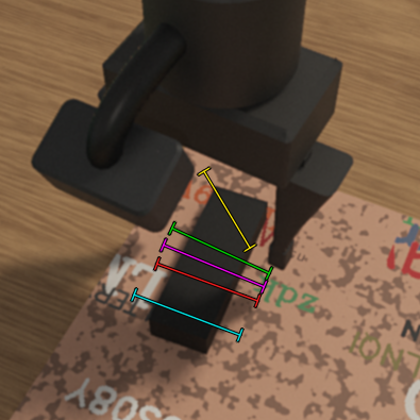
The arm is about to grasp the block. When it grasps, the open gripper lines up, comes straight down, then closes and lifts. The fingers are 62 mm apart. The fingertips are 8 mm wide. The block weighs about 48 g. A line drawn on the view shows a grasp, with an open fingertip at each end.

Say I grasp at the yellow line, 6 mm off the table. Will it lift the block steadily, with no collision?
No.
